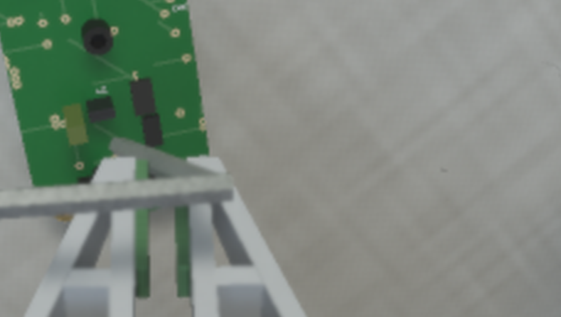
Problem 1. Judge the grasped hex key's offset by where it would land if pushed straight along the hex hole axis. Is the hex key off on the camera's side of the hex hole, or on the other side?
the other side
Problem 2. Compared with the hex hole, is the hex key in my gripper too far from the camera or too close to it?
It's too far from the camera.
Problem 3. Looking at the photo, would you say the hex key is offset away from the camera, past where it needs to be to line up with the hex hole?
Yes
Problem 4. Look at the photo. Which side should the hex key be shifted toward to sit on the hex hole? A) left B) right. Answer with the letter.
B
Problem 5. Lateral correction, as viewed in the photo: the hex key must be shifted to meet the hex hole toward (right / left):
Right
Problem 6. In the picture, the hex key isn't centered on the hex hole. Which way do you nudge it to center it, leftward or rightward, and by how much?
Rightward, 1.6 mm
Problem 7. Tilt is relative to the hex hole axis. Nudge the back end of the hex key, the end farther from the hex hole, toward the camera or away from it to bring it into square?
Away from it
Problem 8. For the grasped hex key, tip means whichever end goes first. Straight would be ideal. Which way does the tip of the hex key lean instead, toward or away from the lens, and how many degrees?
Away from the lens, 23.5°
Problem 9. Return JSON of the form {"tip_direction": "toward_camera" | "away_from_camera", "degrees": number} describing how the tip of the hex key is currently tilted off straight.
{"tip_direction": "away_from_camera", "degrees": 23.5}
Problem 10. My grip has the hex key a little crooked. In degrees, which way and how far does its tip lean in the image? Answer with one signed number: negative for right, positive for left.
7.1°
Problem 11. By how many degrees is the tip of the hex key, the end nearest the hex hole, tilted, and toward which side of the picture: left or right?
7.1° to the left
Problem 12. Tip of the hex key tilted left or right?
Left
